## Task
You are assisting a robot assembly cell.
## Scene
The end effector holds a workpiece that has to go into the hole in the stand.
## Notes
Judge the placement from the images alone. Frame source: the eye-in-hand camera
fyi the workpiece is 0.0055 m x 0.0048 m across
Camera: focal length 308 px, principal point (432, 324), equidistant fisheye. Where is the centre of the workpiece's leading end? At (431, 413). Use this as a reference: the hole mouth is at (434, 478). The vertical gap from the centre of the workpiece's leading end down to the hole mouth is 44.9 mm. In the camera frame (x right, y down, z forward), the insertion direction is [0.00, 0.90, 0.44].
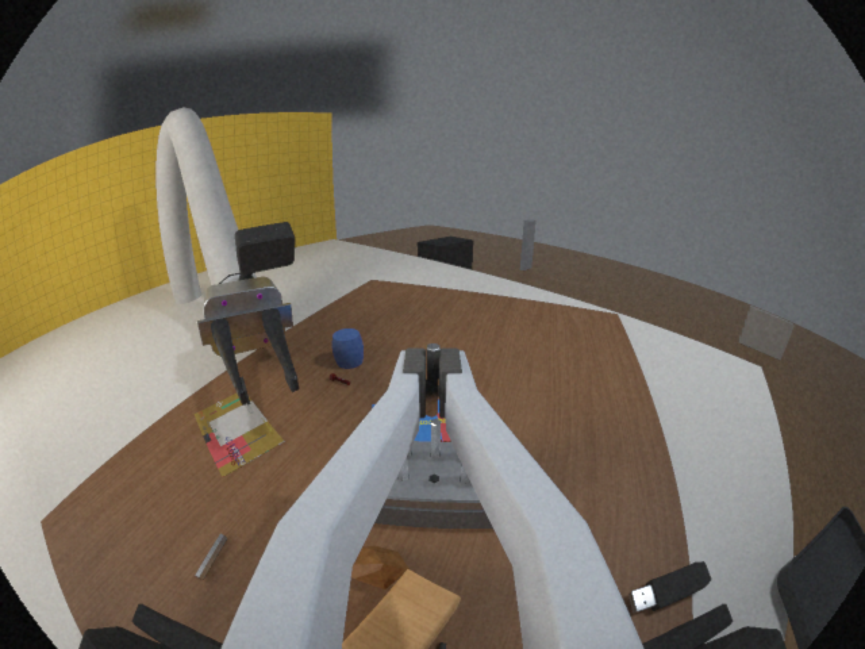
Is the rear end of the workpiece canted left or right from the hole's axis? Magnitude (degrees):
1 degree right

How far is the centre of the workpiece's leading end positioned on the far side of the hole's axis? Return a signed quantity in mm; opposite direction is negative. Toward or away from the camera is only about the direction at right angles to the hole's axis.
1.0

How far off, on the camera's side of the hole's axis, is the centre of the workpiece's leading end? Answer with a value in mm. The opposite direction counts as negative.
-1.0

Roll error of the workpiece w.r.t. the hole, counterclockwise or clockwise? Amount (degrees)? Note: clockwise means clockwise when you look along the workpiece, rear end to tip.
Can't tell exactly from this view: somewhere between 13 degrees clockwise and 24 degrees counterclockwise. A closer look or another angle would help.

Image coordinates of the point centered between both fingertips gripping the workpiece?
(432, 372)

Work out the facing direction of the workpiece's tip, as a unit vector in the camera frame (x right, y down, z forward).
[-0.02, 0.90, 0.43]

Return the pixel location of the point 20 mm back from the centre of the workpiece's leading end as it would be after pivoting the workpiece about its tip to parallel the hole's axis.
(431, 374)

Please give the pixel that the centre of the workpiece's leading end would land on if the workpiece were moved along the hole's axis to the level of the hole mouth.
(431, 476)

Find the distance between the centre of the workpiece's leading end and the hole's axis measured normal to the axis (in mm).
1.6
